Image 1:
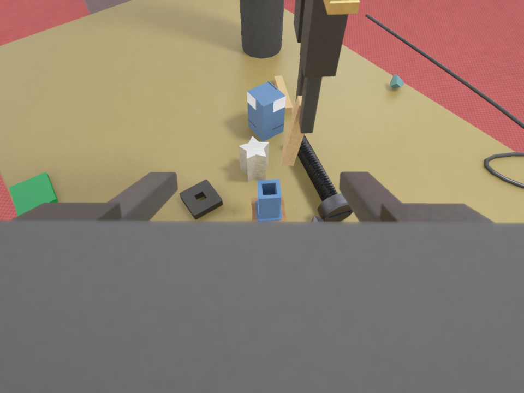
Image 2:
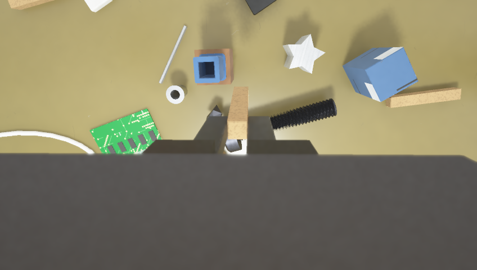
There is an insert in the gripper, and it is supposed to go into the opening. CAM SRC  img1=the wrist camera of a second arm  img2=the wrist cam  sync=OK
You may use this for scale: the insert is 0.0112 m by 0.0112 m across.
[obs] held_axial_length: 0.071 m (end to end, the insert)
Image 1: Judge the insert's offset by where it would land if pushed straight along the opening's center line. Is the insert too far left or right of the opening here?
right
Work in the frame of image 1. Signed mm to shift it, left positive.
14.3 mm
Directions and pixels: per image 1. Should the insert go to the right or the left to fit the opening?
It should go to the left.
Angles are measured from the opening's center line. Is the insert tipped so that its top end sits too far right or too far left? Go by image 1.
right
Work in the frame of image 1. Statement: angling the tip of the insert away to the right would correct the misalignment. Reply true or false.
true
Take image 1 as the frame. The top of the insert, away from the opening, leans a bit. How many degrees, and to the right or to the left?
8.2° to the right
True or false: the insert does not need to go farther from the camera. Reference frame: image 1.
True
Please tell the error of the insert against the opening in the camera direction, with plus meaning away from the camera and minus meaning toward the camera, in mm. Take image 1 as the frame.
+30.0 mm
